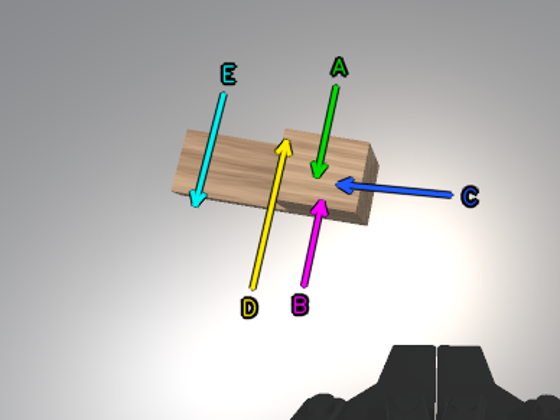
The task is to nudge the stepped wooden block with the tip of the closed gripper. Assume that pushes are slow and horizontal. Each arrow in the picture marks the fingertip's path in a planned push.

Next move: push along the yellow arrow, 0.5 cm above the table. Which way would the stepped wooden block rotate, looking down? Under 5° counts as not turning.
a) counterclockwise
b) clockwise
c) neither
b
